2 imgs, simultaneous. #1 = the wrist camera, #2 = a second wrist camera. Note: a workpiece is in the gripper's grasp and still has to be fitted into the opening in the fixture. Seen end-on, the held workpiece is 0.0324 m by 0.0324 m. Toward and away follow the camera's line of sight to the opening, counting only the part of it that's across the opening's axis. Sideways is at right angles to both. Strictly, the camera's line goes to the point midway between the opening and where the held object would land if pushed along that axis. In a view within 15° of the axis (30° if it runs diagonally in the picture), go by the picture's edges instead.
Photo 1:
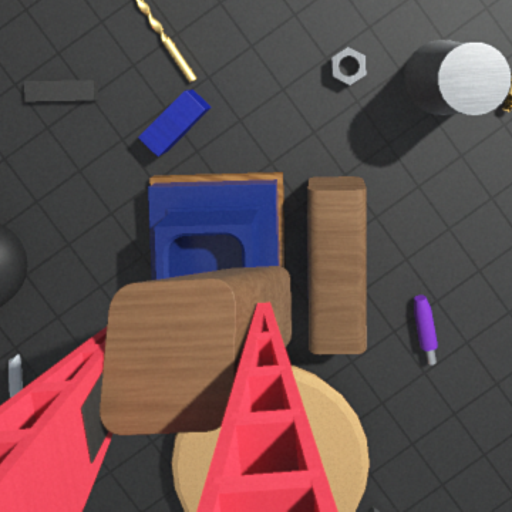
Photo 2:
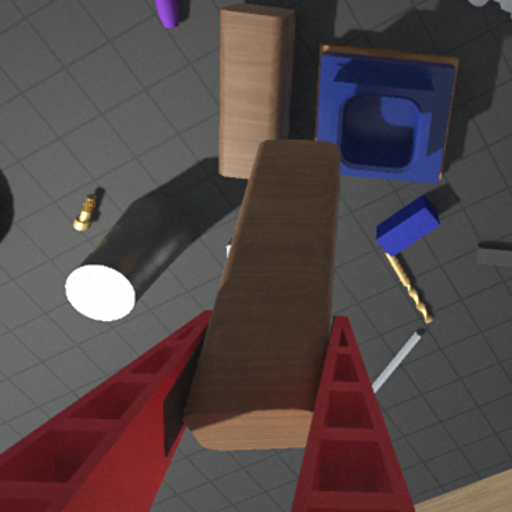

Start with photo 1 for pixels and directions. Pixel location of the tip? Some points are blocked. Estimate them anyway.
[253, 307]

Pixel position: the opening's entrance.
[204, 273]

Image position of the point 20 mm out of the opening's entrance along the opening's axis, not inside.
[193, 292]

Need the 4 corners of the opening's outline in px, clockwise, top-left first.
[166, 237], [240, 235], [242, 308], [168, 310]

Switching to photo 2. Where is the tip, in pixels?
[301, 167]

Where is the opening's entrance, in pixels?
[379, 133]

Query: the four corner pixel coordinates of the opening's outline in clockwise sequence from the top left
[344, 94], [421, 101], [412, 171], [338, 164]

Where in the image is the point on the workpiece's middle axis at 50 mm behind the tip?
[281, 283]

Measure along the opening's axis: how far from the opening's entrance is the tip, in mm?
39.8 mm

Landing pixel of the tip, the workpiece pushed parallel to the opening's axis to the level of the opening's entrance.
[317, 131]

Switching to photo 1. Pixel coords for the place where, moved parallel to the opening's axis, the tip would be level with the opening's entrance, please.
[265, 267]

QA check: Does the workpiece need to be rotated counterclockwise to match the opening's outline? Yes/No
No

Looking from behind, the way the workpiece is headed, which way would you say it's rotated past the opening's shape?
Counterclockwise.

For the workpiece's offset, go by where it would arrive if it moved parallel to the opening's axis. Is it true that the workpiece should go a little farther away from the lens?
Yes

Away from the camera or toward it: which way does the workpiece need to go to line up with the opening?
away

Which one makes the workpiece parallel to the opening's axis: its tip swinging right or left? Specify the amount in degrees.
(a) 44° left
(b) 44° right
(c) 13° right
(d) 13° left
d

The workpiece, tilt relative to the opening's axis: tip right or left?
Right

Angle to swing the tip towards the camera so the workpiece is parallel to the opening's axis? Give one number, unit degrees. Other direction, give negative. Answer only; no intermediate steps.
18

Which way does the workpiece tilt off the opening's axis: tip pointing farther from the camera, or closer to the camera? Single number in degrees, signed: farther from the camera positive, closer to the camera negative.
18

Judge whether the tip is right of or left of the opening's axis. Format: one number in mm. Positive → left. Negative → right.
-27.3

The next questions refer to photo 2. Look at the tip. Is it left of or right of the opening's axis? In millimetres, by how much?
Left, 30.4 mm

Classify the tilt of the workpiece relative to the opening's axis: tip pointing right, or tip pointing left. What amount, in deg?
Left, 8°

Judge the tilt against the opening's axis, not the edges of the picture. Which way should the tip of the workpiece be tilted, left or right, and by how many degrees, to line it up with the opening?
Right, 8 degrees
